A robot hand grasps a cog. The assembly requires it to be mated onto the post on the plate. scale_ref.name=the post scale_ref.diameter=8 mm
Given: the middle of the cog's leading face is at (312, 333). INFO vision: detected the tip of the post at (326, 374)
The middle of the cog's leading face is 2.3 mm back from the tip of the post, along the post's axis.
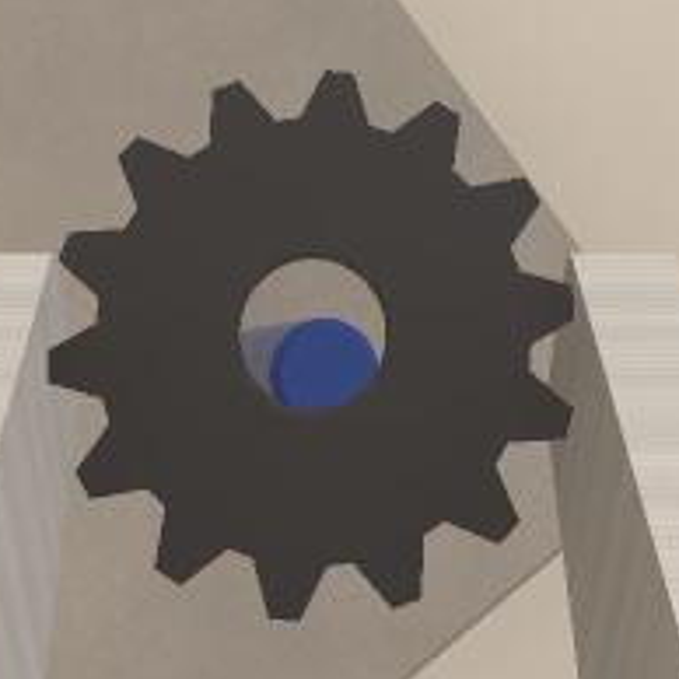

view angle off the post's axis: 8 degrees
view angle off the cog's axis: 0 degrees
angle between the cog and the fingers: 48 degrees
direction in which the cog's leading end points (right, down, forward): [0.00, 0.23, 0.97]
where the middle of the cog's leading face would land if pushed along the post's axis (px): (308, 333)
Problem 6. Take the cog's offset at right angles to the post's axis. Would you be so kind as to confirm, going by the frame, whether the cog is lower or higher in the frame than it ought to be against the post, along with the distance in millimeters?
Higher, 2.9 mm
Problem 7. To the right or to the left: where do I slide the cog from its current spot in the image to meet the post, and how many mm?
To the right, 1.3 mm
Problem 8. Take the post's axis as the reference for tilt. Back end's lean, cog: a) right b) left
b
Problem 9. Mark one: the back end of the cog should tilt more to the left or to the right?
right
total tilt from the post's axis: 7 degrees
